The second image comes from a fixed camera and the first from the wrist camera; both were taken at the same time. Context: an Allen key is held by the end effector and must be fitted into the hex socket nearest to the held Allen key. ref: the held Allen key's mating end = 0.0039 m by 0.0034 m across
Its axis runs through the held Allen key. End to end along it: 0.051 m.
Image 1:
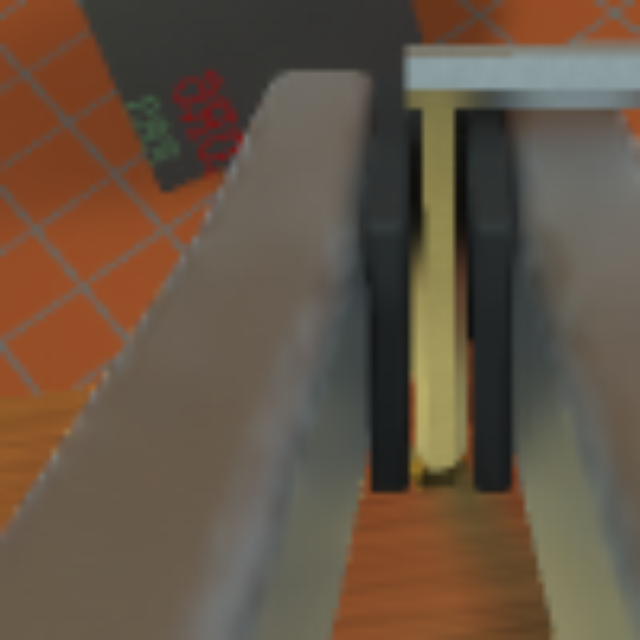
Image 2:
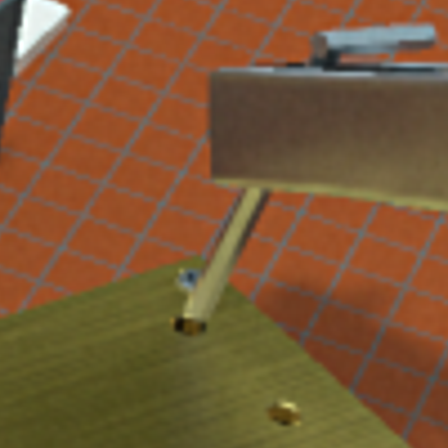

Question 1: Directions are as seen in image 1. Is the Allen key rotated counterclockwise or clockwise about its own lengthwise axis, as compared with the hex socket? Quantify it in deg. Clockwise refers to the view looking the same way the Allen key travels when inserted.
Hard to tell from this view: somewhere between 33 degrees clockwise and 4 degrees counterclockwise. A closer look or another angle would help.

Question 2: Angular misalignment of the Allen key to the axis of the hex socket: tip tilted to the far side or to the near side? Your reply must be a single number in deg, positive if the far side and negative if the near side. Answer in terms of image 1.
8

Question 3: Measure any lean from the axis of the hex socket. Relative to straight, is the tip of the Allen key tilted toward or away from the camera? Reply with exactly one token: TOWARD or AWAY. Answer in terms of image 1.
AWAY

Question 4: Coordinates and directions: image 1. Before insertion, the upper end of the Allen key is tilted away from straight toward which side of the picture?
Right

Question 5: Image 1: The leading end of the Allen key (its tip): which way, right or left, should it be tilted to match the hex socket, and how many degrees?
Right, 8°

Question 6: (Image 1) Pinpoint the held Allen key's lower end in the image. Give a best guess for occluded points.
[441, 451]

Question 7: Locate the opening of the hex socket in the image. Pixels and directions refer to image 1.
[435, 462]

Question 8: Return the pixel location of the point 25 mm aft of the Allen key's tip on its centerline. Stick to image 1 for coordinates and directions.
[439, 286]

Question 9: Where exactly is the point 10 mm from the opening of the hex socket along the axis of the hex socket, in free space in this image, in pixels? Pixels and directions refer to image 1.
[411, 394]

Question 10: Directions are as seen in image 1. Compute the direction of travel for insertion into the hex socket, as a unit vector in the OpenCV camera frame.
[0.17, 0.62, 0.76]

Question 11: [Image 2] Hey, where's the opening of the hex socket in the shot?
[188, 324]

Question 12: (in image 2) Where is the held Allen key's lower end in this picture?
[196, 313]

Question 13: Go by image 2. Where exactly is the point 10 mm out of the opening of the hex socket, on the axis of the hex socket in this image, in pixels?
[201, 269]

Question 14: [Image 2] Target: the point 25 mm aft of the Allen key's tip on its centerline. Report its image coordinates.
[263, 179]

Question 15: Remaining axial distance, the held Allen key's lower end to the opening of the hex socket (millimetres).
1.8 mm

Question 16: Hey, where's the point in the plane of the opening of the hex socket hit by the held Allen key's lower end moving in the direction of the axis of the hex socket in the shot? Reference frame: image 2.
[194, 323]

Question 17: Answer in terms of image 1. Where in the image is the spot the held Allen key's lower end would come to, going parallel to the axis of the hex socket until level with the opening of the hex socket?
[445, 463]
